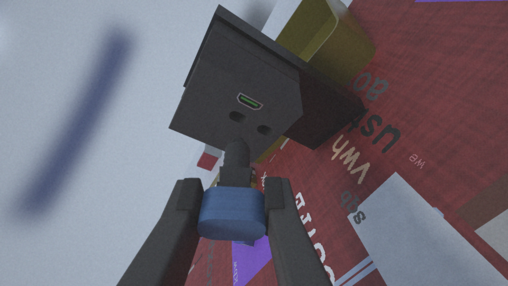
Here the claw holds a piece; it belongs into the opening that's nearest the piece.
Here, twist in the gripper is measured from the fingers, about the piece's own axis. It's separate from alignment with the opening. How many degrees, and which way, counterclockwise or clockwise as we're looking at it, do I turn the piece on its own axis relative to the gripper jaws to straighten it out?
6 degrees counterclockwise
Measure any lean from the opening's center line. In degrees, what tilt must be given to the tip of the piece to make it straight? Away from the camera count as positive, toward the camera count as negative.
-6°
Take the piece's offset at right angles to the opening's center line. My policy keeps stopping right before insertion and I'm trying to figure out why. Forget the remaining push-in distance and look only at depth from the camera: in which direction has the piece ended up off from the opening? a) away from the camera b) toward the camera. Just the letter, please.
a
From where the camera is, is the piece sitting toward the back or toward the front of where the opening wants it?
back
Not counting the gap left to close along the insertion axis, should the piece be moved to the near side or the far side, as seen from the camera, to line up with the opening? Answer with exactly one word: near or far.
near
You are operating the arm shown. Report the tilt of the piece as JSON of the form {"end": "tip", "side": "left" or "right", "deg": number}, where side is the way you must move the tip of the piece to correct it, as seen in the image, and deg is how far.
{"end": "tip", "side": "right", "deg": 3}
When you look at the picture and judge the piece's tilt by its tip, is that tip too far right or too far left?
The tip is too far left.
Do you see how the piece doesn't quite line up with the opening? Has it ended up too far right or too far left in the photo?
It's ended up too far right.
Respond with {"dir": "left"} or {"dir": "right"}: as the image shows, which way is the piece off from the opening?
{"dir": "right"}
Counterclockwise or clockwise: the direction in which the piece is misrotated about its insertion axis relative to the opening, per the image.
counterclockwise
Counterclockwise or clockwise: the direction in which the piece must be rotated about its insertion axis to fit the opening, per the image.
clockwise
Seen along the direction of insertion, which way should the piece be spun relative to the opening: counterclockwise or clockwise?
It should be spun clockwise.
